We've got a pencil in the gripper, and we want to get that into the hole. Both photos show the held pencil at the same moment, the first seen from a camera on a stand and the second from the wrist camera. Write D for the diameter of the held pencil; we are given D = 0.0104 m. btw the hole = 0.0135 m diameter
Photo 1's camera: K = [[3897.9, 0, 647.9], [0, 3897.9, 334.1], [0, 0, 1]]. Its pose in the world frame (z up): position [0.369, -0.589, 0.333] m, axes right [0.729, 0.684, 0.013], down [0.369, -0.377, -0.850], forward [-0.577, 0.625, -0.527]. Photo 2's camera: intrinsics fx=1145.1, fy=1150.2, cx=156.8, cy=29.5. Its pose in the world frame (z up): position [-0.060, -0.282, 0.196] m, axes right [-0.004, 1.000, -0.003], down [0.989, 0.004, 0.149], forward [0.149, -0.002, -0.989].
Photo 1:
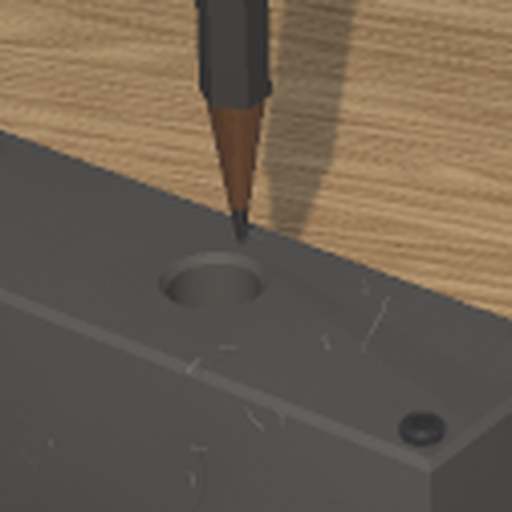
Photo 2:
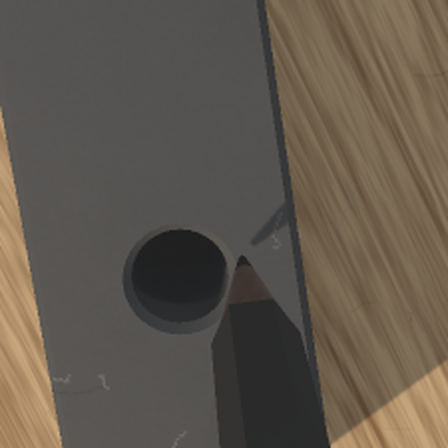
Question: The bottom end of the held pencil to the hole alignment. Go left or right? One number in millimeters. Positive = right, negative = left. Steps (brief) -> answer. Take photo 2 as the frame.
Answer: Leading end at (242, 259), hole at (180, 279)
Gap along the axis ≈ 1.8 mm
Pushed straight in, it lands at (241, 254)
Its miss has a component of 63.6 px right
Scale that way ≈ 7.25 px/mm
Offset = 63.6 / 7.25 = 8.8 mm
Answer: -8.8
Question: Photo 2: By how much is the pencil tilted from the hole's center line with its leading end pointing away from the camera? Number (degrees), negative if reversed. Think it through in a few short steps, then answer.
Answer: If it were straight, the pencil would be seen about 20° from end-on
It's seen about 22° from end-on
Its back end leans 22 - 20 = 2° away from the camera, so its leading end points towards the camera
Answer: -2
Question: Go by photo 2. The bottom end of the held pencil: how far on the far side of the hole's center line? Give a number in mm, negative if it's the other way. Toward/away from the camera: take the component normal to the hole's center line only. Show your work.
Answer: Photo 2: leading end at (242, 259), hole at (180, 279)
Photo 1: leading end at (240, 239), hole at (214, 280)
Let g be the gap along the axis, d the offset away from photo 2's camera, and s the offset to the right in photo 2
s ≈ 8.8 mm
In photo 2 it looks -2.3 mm out along the axis: 0.36 g + 0.93 d - 0.07 s = -2.3
In photo 1 it looks 5.7 mm out along the axis: 0.86 g - 0.35 d + 0.38 s = 5.7
Solving: g = 1.7 mm, d = -2.5 mm
Answer: -2.5
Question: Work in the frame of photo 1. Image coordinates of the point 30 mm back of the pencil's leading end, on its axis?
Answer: (234, 58)
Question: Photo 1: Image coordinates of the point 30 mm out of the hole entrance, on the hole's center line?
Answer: (204, 96)
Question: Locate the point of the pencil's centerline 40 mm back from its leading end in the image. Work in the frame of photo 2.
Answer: (267, 405)
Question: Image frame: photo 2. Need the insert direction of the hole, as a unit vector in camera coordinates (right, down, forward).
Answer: [0.00, -0.15, 0.99]
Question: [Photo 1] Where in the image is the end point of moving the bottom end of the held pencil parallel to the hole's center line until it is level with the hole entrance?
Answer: (241, 250)
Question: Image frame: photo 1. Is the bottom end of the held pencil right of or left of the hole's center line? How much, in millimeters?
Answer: right, 4.1 mm
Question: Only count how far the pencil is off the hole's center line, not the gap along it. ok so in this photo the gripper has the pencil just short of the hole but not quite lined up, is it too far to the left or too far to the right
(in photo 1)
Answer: too far to the right
